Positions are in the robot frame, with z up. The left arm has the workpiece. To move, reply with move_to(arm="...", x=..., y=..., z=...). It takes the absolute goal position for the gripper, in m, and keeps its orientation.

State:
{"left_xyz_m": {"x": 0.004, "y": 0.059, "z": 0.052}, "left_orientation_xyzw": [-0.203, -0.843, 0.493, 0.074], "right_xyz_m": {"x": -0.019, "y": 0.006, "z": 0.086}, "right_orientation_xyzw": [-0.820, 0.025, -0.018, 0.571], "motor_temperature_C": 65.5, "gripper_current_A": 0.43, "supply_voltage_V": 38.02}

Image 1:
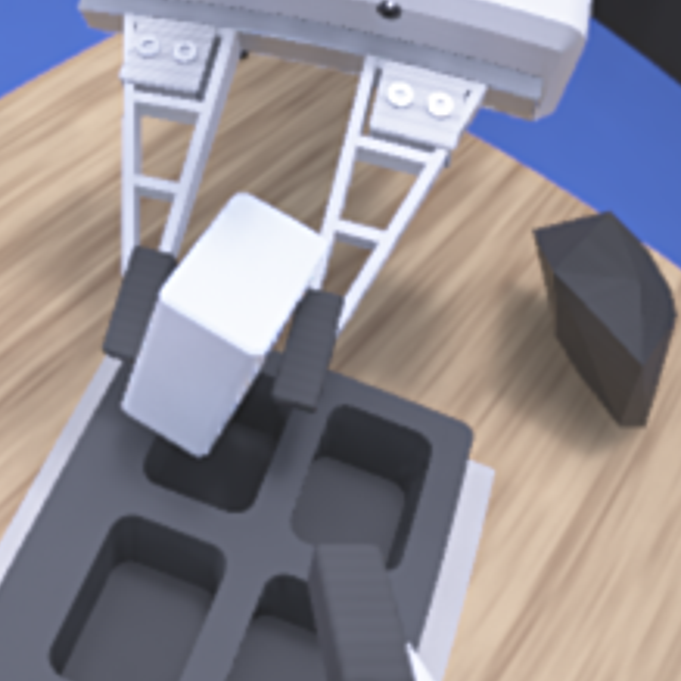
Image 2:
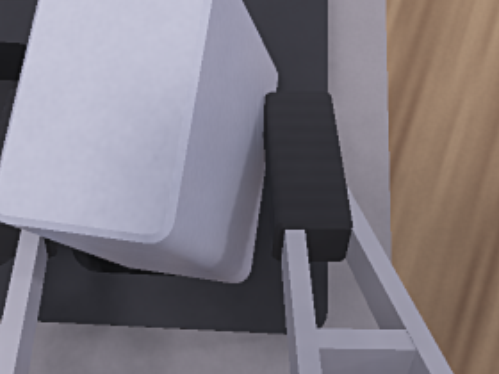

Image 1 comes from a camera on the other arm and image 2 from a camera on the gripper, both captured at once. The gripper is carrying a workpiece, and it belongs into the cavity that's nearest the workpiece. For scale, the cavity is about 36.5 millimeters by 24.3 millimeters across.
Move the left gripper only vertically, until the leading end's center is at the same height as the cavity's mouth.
move_to(arm="left", x=0.004, y=0.059, z=0.042)

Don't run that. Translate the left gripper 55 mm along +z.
move_to(arm="left", x=0.004, y=0.059, z=0.107)

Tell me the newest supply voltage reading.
38.02 V
